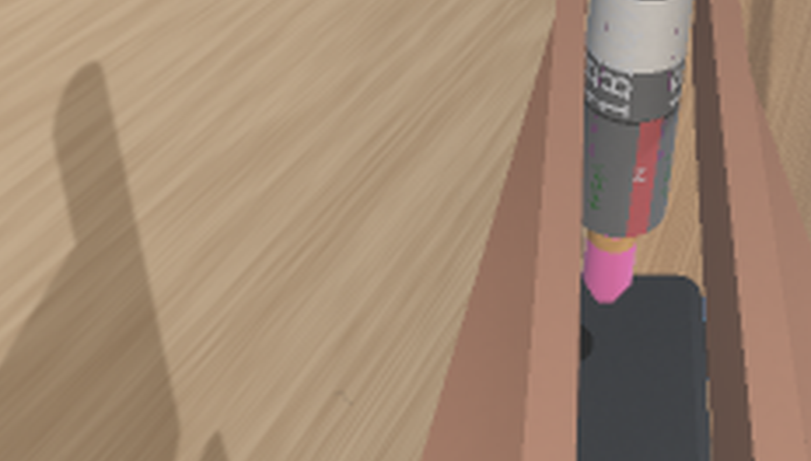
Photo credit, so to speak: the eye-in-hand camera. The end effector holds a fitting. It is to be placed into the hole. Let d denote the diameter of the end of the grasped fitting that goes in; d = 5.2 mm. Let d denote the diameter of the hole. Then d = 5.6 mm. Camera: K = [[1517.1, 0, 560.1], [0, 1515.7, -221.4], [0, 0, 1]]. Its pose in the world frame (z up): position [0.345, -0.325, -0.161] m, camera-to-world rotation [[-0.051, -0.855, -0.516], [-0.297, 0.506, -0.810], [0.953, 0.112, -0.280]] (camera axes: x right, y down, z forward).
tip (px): [604, 293]
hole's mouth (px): [568, 342]
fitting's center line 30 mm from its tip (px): [633, 65]
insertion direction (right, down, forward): [-0.01, 0.85, 0.53]
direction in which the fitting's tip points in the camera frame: [-0.08, 0.89, 0.46]
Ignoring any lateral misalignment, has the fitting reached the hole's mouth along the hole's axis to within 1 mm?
no
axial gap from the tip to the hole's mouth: 9 mm
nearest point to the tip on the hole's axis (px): [568, 287]
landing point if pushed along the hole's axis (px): [603, 348]
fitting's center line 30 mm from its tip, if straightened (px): [611, 82]
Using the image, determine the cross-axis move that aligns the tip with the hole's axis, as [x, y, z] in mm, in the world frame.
[0.2, 0.3, -3.8]
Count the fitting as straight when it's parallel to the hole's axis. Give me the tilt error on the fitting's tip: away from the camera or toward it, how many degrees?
Toward the camera, 5°
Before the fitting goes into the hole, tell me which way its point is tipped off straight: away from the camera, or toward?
Toward
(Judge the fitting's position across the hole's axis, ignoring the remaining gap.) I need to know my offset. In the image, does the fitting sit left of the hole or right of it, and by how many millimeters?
Right of it, 4 mm
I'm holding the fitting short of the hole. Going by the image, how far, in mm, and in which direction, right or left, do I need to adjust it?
4 mm, left
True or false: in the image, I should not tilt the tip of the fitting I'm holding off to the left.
True
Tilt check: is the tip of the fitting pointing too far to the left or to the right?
left
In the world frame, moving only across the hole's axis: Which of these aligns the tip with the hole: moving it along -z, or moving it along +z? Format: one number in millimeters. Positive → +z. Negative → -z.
-4
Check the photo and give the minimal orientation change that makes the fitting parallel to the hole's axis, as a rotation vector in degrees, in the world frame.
[0, 3, 6]
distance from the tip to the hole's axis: 4 mm
